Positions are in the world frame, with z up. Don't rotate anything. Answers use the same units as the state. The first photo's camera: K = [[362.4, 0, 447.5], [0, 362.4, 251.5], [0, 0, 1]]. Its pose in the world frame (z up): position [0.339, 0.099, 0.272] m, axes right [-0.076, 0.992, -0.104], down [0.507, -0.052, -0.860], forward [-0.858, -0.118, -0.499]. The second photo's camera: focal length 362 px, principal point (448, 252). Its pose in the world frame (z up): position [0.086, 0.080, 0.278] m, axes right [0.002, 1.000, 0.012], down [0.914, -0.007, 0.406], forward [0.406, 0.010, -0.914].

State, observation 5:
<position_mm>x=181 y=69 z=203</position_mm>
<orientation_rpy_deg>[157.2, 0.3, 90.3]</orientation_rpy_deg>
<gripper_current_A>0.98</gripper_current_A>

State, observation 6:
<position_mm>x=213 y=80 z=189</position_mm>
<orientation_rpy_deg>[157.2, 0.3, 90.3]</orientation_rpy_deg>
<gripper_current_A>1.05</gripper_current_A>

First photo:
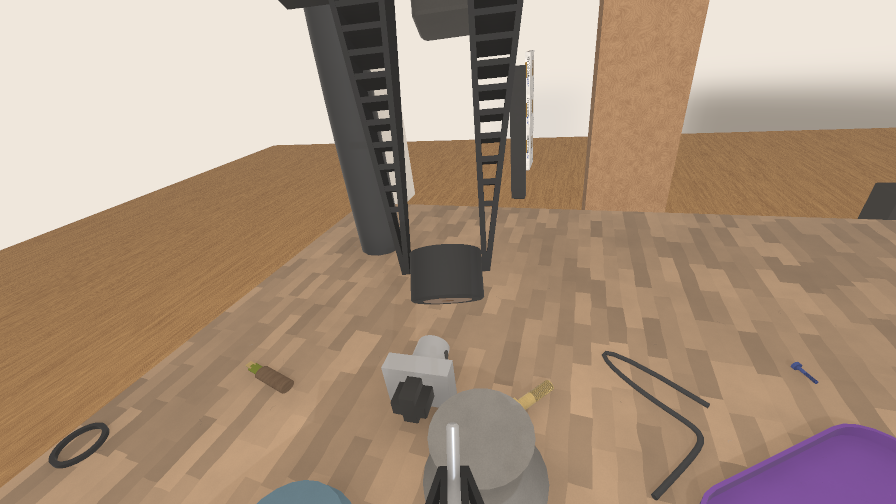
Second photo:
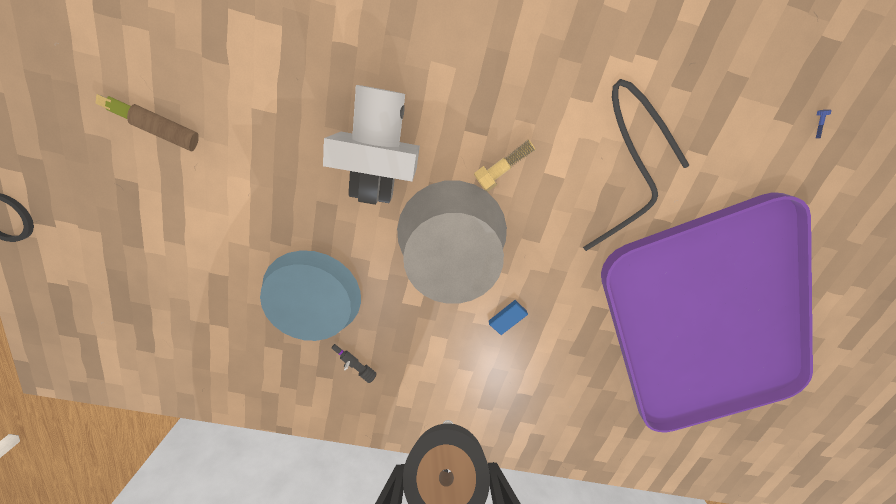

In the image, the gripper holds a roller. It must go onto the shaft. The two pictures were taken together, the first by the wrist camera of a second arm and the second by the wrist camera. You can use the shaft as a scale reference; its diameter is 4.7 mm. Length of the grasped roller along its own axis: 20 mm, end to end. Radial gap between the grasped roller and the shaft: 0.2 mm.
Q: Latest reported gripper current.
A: 1.05 A
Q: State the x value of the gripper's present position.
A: 213 mm
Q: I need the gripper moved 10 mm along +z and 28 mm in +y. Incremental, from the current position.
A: x=0 y=28 z=10
